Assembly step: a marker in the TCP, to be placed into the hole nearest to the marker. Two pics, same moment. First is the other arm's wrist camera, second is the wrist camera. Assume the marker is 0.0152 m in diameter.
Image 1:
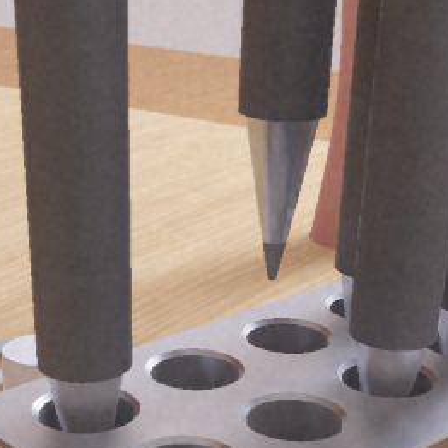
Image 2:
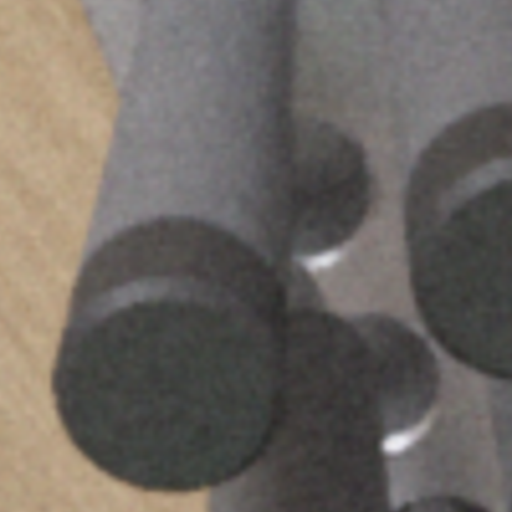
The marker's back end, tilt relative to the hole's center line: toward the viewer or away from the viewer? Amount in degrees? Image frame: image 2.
0°
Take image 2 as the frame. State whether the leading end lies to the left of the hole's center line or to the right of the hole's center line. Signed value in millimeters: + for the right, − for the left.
-0.1
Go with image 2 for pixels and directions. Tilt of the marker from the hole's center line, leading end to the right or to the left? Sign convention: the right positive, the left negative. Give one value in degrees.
0
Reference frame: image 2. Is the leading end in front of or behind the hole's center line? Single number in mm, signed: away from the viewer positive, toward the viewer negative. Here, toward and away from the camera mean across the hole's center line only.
4.0
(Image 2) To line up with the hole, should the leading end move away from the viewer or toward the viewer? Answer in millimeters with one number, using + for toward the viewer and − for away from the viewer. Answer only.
4.0
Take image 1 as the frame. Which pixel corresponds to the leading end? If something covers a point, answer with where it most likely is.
(272, 278)
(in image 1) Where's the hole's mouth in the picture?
(287, 334)
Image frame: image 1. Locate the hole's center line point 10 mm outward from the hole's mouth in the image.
(291, 284)
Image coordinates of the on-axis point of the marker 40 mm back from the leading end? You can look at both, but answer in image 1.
(286, 46)
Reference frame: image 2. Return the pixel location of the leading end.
(297, 266)
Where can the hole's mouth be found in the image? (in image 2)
(299, 194)
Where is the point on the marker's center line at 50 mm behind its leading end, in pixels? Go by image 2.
(299, 480)
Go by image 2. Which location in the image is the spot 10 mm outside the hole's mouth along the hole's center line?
(299, 225)
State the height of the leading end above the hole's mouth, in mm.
11.6 mm
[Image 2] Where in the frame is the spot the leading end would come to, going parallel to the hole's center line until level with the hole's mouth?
(298, 228)
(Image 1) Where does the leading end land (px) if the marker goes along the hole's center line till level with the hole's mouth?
(268, 337)
